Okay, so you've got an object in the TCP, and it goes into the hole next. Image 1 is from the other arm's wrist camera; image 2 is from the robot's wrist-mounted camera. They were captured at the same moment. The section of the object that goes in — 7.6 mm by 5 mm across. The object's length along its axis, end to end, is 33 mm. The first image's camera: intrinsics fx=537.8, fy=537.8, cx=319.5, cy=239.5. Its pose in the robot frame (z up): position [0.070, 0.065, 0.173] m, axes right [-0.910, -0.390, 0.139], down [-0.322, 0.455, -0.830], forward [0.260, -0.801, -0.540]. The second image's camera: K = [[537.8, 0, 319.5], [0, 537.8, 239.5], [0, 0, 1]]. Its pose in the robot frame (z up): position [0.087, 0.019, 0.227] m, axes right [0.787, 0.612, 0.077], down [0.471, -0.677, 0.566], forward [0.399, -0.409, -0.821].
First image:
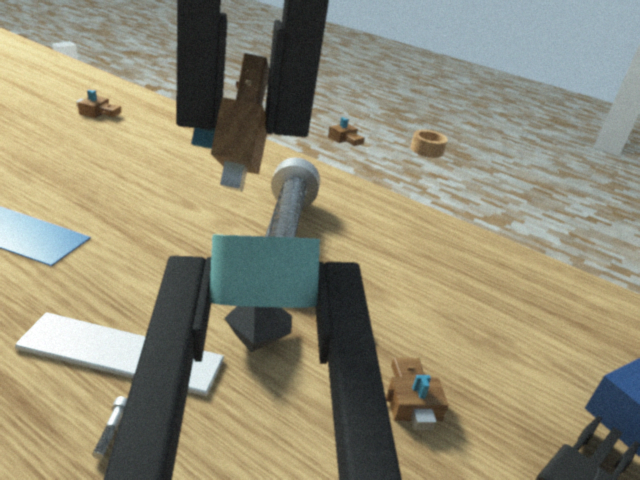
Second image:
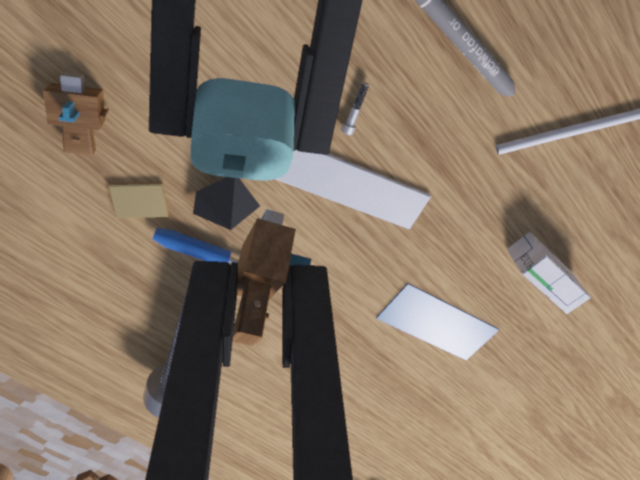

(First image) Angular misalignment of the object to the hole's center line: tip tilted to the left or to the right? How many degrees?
9.0° left

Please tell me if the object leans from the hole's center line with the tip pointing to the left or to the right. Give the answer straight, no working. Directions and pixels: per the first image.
Left

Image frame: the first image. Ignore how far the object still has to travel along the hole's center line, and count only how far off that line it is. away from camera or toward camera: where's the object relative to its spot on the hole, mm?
away from camera, 5 mm

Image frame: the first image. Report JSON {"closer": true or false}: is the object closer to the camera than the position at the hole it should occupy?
{"closer": false}

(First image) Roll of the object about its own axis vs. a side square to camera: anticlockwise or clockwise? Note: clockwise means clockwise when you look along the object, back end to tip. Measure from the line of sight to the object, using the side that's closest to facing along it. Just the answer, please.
Clockwise

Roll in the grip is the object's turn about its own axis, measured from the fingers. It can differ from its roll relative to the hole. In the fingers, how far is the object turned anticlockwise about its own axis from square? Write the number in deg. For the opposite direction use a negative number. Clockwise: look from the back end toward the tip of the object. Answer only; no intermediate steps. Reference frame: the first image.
-11.3

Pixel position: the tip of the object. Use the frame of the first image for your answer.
(231, 188)

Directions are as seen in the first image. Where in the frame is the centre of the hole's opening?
(273, 237)

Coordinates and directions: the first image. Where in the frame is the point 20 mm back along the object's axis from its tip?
(247, 113)

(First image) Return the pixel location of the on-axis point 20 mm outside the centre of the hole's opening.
(276, 158)

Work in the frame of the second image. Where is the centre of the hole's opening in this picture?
(234, 162)

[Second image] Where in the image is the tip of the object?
(272, 216)

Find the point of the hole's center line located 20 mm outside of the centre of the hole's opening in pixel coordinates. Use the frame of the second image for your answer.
(229, 233)

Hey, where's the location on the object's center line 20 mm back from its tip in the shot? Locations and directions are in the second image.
(256, 287)

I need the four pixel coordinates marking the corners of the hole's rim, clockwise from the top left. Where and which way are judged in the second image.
(224, 153), (246, 156), (243, 171), (222, 168)

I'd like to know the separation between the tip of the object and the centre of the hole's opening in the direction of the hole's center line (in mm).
12

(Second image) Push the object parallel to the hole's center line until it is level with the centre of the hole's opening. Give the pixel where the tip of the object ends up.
(273, 175)

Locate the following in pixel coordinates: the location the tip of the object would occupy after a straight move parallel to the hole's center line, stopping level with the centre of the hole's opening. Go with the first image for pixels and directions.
(229, 236)
